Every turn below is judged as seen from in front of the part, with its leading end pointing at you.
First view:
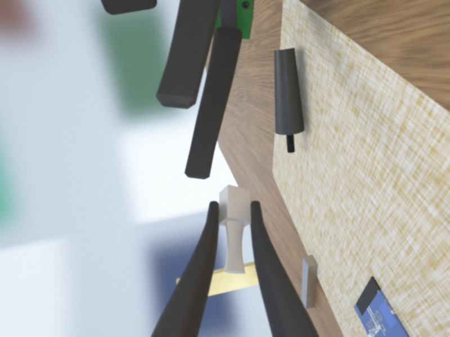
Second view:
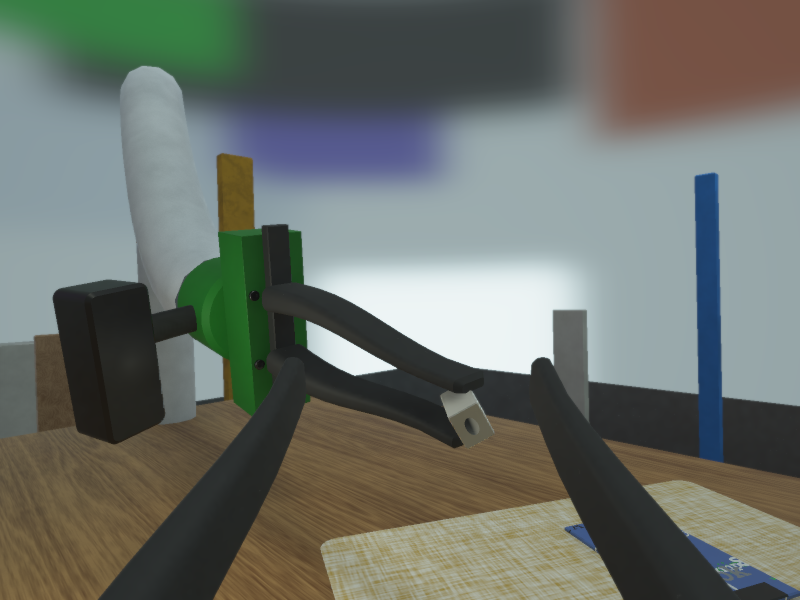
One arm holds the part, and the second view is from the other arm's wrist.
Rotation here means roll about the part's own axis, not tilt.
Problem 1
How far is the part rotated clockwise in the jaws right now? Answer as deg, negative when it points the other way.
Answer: -29

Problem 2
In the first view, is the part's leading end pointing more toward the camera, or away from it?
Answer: away
